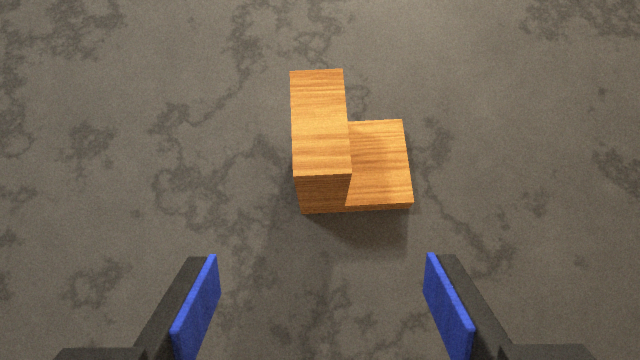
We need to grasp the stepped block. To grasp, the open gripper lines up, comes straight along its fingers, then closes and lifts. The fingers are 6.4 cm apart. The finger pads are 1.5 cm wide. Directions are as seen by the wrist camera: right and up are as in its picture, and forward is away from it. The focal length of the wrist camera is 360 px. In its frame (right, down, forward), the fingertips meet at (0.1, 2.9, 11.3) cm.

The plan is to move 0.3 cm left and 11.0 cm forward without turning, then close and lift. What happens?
The fingers miss it, and close on air.
